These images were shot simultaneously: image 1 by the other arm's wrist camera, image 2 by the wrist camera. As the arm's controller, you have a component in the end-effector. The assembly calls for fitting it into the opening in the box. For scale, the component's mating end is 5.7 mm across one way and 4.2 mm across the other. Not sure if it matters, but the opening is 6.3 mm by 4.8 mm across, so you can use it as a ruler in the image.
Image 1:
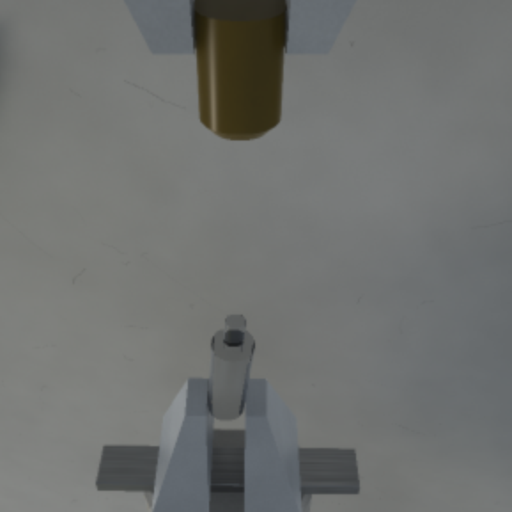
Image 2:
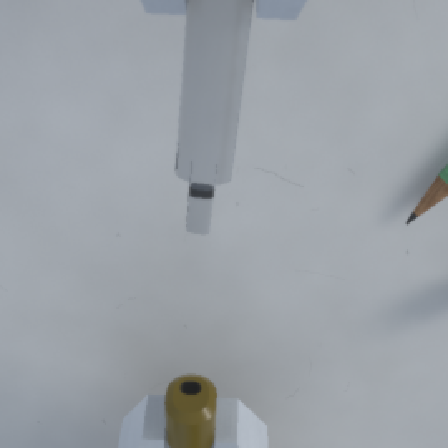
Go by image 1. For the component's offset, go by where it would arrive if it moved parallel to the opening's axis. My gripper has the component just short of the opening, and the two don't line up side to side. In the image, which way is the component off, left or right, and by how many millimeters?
Left, 1.4 mm
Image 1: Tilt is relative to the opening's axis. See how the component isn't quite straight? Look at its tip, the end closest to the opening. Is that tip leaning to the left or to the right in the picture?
Right
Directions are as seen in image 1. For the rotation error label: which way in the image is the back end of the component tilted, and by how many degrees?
Left, 4°
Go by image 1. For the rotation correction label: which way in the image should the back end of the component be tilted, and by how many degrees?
Right, 4°
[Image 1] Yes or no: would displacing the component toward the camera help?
Yes
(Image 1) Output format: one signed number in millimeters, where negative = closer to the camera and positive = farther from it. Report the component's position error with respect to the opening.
4.3
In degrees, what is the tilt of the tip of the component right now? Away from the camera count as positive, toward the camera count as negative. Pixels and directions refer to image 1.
-16°
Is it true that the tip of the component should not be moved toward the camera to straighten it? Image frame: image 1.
Yes
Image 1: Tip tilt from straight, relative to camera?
16° toward the camera.
